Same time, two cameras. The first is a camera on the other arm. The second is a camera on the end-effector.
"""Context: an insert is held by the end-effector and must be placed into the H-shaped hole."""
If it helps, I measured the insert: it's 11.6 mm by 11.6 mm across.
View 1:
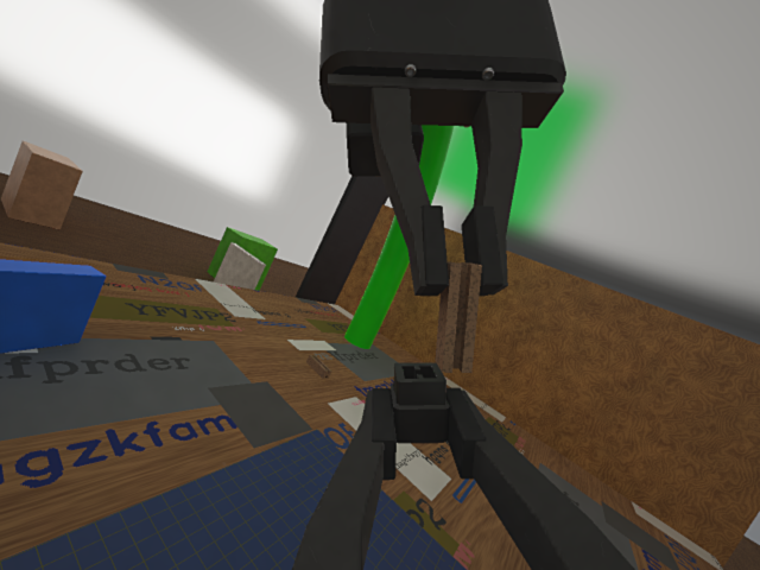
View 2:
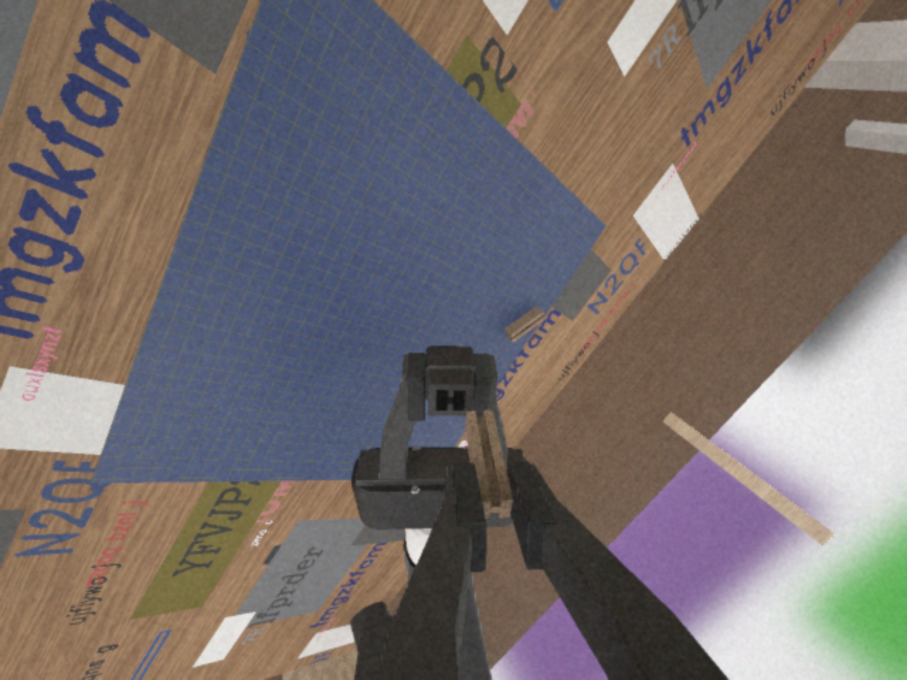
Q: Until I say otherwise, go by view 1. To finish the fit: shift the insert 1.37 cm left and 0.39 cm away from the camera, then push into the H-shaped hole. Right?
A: Not yet. Tilt the insert's rear end 2.4 degrees left, pivoting on its tip. Then make that move, and slide it straight in.
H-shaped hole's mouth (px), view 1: (418, 371)
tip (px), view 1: (452, 366)
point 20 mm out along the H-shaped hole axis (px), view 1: (419, 325)
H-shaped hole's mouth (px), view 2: (450, 400)
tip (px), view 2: (478, 419)
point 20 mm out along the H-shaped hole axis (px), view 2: (452, 437)
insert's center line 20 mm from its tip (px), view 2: (485, 458)
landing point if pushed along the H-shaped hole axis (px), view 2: (477, 411)
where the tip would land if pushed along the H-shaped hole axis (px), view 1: (452, 378)
